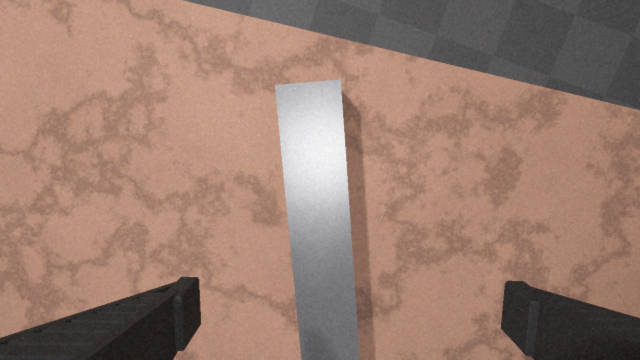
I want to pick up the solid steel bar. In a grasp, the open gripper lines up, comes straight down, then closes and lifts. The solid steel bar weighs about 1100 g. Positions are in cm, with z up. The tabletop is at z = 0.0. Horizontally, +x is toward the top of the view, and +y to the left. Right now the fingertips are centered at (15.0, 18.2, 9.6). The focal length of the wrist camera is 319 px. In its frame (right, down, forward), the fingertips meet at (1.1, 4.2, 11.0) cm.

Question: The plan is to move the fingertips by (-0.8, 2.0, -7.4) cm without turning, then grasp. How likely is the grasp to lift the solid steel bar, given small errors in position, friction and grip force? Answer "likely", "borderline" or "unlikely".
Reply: borderline

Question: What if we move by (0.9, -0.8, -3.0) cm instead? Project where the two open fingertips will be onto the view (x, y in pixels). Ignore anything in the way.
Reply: (243, 245) and (483, 248)

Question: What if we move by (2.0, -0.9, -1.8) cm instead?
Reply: (237, 229) and (502, 232)

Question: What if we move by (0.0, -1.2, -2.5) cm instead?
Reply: (252, 271) and (499, 274)

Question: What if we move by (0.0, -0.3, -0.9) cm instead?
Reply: (217, 289) and (497, 292)

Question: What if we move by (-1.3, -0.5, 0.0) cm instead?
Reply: (218, 334) and (514, 339)

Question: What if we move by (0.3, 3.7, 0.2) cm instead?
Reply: (89, 295) and (396, 299)
